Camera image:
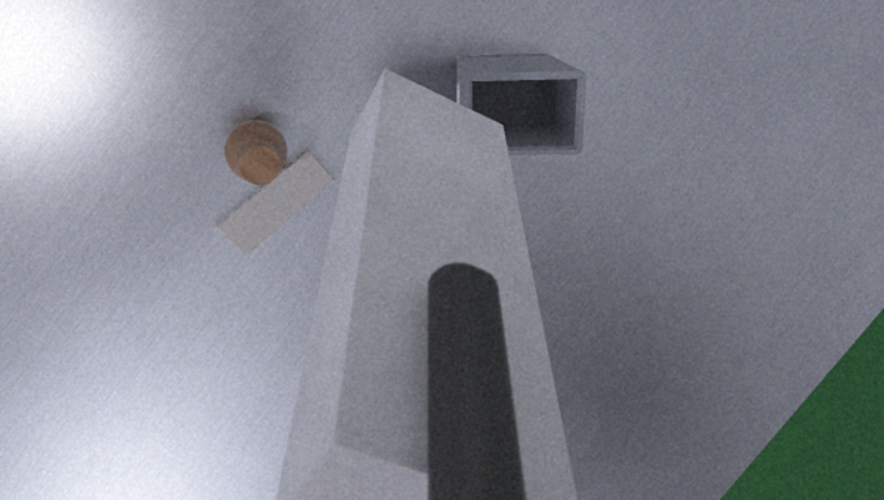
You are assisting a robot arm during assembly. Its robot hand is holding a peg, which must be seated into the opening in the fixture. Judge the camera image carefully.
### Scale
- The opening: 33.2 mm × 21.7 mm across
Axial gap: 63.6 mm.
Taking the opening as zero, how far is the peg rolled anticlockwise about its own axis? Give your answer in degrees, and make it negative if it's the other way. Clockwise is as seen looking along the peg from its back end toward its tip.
-29

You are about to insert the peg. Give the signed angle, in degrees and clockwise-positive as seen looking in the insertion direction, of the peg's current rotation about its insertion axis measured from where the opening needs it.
+29°

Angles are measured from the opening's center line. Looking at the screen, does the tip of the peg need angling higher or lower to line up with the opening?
Lower

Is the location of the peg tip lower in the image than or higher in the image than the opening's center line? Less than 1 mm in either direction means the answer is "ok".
higher

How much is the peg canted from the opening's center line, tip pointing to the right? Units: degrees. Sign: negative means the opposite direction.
-1

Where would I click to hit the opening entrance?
[523, 114]

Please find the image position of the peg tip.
[425, 129]

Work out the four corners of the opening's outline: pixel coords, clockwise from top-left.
[472, 81], [578, 79], [574, 146], [471, 148]

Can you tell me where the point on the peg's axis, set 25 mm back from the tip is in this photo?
[425, 191]

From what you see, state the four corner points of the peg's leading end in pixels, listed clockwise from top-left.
[384, 68], [502, 125], [462, 184], [350, 133]

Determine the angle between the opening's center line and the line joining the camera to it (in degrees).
12

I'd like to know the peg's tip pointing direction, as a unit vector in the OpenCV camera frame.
[0.04, -0.57, 0.82]

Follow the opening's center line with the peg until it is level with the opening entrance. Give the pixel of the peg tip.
[430, 91]

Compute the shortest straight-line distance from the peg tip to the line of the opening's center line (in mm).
30.8
